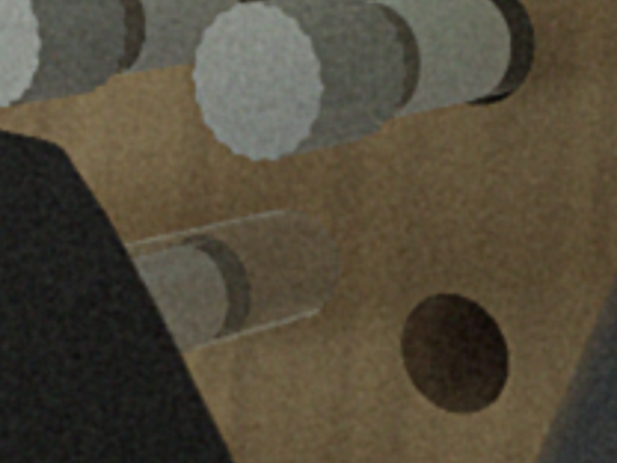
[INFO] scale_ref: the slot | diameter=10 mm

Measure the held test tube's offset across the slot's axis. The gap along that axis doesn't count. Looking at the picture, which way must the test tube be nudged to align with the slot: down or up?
Down
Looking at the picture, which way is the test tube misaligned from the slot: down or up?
Up
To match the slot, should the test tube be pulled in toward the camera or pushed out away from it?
Pulled in
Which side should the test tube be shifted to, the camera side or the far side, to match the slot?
The camera side, 2.6 mm.
